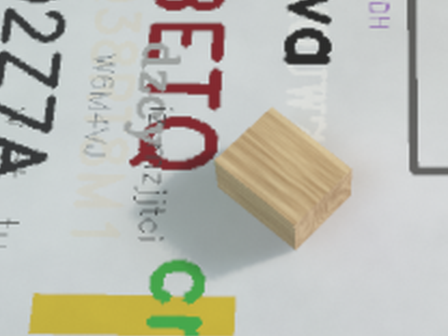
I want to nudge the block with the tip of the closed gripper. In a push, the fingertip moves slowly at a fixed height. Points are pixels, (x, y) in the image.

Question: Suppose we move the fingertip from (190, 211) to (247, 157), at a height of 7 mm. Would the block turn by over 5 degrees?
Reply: Yes
